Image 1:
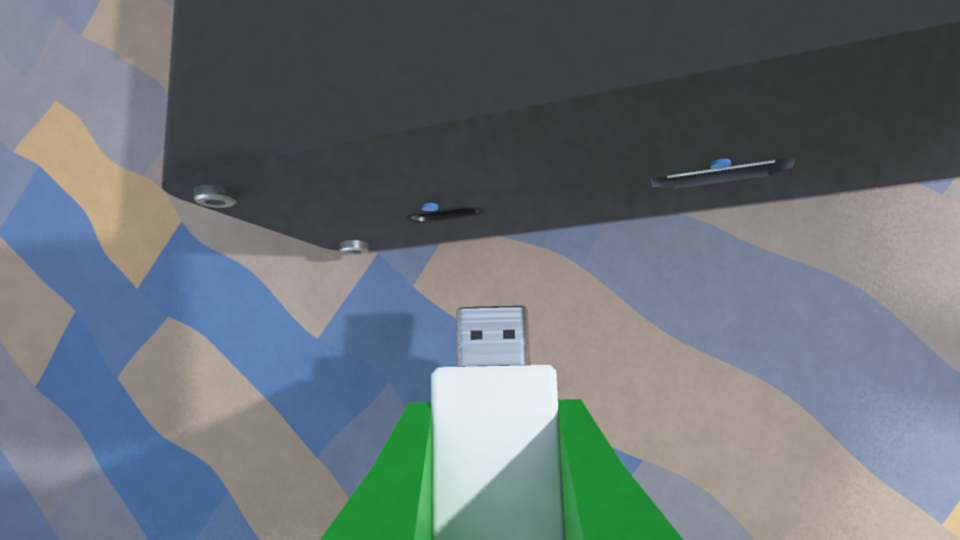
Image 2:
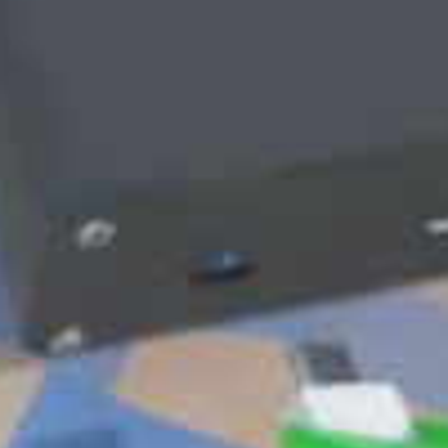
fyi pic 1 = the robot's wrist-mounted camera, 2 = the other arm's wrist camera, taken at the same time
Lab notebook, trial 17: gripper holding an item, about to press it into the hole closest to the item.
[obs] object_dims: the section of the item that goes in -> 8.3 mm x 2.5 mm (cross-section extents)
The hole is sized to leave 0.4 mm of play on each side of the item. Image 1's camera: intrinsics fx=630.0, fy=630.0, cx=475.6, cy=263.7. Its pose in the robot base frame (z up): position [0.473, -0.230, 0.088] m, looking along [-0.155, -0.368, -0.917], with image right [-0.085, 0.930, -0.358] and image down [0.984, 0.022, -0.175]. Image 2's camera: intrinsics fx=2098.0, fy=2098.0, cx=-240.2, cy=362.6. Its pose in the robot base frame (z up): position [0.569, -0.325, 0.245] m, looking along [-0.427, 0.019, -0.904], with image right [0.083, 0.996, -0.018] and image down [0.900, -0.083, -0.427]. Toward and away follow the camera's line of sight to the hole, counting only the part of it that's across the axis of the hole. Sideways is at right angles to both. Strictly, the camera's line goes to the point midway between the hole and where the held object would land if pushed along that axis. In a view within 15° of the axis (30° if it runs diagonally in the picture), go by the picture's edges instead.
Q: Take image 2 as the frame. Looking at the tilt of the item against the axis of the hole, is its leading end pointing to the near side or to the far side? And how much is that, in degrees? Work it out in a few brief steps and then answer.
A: Leading end at (314,347)
10 mm back along its center line: (345,419)
If it were straight, that would be at (341,423)
The difference has a component of 2.3 px to the near side
At about 2.83 px/mm, that's 2.3 / 2.83 = 0.8 mm
Its rear end leans asin(0.8 / 10) = 5° that way, so its leading end points to the far side
Answer: 5° to the far side
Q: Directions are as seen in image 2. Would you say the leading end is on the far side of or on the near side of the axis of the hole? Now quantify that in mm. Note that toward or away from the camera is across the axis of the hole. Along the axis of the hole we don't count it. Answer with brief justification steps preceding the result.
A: Image 2: leading end at (314,347), hole at (218,277)
Image 1: leading end at (492,308), hole at (444,214)
Let g be the gap along the axis, d the offset away from image 2's camera, and s the offset to the right in image 2
s ≈ 7.8 mm
In image 2 it looks 11.6 mm out along the axis: 0.92 g + 0.4 d - 0.01 s = 11.6
In image 1 it looks 5.2 mm across the axis (right is positive): 0.68 d + 0.74 s = 5.2
Solving: g = 13.1 mm, d = -0.8 mm
Answer: 0.8 mm to the near side
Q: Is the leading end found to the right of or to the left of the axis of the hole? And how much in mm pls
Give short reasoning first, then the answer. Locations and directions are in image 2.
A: Leading end at (314,347), hole at (218,277)
Gap along the axis ≈ 13.1 mm
Pushed straight in, it lands at (279,252)
Its miss has a component of 66.1 px right
Scale that way ≈ 8.44 px/mm
Offset = 66.1 / 8.44 = 7.8 mm
Answer: 7.8 mm right
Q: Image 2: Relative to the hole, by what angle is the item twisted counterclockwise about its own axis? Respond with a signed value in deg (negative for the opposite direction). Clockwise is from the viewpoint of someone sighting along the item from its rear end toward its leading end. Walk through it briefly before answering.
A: Across its leading end, its midline runs from (285,348) to (342,346)
Matched to the hole, that would run from (281,354) to (347,340)
So it's rolled about 19° clockwise
Answer: -19
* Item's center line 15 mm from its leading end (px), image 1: (495,443)
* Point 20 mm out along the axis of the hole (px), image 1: (448,372)
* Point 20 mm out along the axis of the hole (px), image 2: (269,423)
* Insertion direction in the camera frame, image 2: [-0.21, -0.88, 0.42]
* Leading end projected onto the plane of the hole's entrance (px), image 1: (487,199)
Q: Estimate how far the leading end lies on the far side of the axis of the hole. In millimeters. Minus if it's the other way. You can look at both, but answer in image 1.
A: -5.8
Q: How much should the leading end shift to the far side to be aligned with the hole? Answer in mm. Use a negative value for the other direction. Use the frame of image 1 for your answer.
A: 5.8
